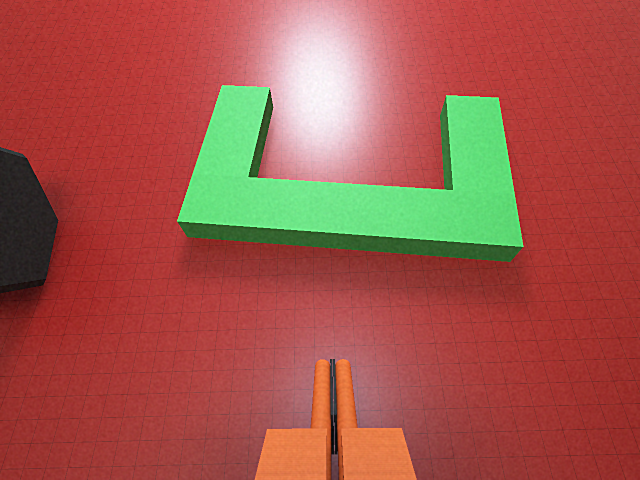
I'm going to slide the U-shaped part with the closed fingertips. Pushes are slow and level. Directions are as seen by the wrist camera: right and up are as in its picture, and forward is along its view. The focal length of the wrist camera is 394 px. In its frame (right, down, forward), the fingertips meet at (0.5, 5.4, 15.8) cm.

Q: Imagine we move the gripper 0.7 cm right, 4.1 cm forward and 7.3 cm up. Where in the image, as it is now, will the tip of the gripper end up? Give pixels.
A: (344, 202)

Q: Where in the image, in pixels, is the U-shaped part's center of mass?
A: (349, 181)

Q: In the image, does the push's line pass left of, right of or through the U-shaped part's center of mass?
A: Through it

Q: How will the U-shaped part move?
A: It slides along with almost no turn.
